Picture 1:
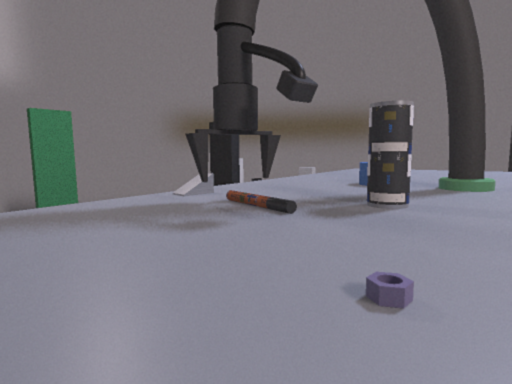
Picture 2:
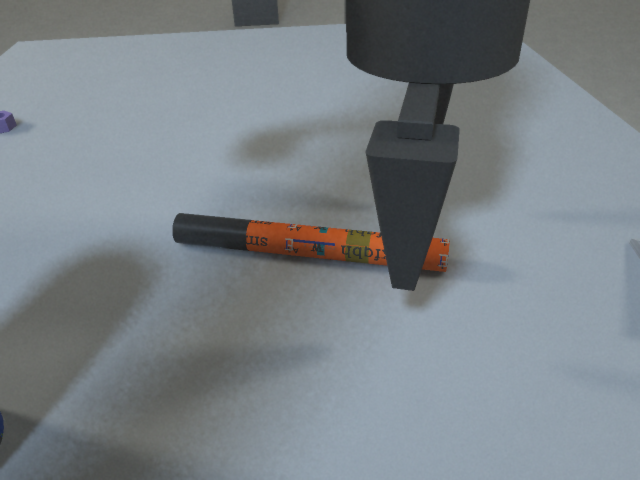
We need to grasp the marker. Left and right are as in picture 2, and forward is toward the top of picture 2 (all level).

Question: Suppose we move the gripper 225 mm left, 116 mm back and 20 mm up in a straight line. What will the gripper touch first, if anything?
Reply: The can
